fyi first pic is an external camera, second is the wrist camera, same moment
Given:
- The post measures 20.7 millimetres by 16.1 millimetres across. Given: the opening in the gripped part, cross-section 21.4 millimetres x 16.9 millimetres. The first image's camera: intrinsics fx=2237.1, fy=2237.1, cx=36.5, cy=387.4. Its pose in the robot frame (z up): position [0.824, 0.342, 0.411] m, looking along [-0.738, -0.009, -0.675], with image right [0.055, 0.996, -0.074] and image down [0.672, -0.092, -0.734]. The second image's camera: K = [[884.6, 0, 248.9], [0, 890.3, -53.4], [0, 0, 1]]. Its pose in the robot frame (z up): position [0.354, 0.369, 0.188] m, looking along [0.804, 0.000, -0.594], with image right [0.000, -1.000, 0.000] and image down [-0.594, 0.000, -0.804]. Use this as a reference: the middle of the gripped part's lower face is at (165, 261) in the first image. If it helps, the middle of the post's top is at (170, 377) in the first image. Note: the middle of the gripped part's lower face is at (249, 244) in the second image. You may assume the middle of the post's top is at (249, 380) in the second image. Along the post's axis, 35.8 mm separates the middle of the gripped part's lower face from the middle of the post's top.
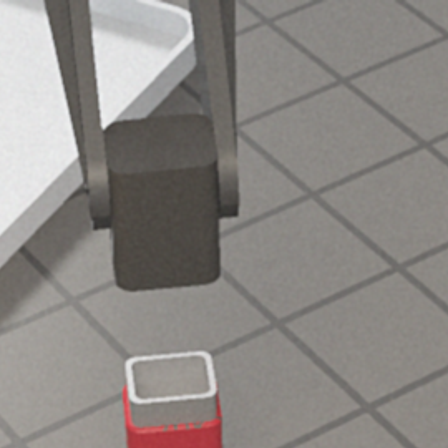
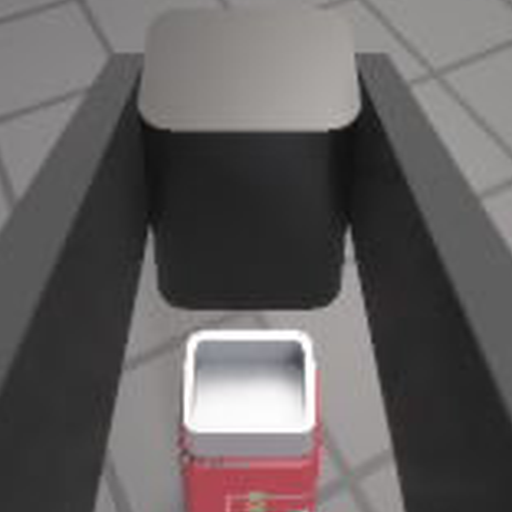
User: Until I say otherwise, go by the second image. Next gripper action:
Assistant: It's lined up and straight, so guide it straight on.
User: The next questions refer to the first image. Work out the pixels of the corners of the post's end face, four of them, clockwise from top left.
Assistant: (124, 358), (209, 350), (217, 395), (130, 403)
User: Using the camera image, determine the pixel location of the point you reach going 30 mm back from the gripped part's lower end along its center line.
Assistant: (160, 156)
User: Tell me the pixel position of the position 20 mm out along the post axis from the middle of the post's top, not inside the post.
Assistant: (167, 314)
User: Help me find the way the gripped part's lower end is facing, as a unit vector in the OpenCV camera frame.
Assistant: [0.07, 0.73, 0.67]
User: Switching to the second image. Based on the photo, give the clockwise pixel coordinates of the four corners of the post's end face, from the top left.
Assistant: (187, 332), (310, 332), (316, 432), (182, 432)
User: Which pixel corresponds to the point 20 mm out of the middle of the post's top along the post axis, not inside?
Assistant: (249, 309)
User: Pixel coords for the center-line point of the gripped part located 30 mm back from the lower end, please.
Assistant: (249, 87)
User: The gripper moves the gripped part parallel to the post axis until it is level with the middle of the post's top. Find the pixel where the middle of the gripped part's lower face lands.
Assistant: (249, 380)
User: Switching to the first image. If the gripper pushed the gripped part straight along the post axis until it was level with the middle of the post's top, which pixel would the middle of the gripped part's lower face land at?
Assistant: (170, 377)
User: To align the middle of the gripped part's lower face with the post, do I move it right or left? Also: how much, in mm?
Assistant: 0.0 mm
